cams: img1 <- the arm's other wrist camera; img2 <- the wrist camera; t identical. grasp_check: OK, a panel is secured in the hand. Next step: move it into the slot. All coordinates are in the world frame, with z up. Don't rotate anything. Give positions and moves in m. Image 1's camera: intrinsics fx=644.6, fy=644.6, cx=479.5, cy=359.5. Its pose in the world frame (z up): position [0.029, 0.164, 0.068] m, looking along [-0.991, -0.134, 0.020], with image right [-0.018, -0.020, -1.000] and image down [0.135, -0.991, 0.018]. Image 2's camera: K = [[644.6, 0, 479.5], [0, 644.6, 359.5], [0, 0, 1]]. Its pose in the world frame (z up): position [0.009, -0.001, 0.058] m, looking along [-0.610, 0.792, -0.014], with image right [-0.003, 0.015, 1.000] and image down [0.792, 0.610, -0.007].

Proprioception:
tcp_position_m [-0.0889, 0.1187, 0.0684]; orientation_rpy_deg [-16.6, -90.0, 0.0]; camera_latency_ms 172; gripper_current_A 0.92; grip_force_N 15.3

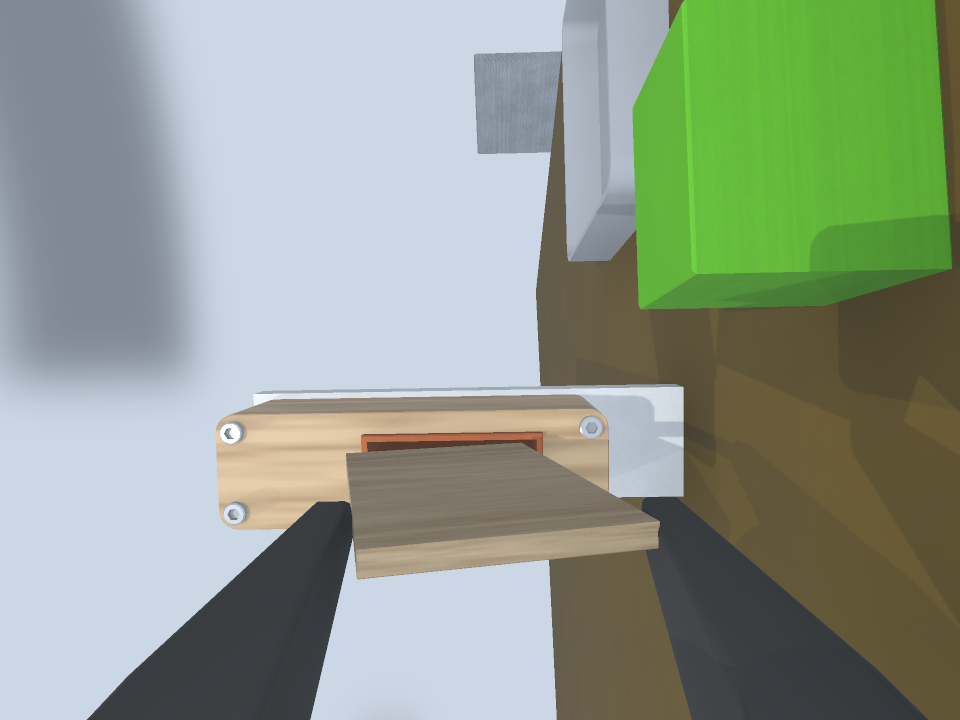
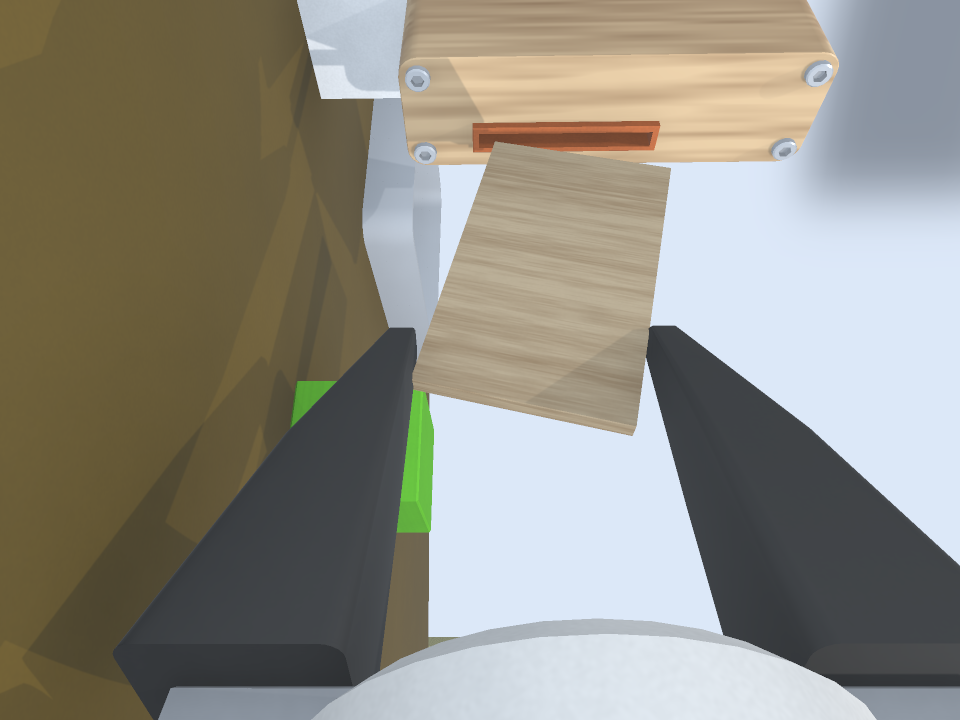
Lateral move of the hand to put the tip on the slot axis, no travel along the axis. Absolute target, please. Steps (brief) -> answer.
Now at [-0.0889, 0.1187, 0.0684]
Move by [0.0000, 0.0000, -0.0039]
x: -0.0889 + 0.0000 = -0.0889
y: 0.1187 + 0.0000 = 0.1187
z: 0.0684 - 0.0039 = 0.0645
=> [-0.0889, 0.1187, 0.0645]
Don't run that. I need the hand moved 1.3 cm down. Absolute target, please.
[-0.0889, 0.1187, 0.0554]
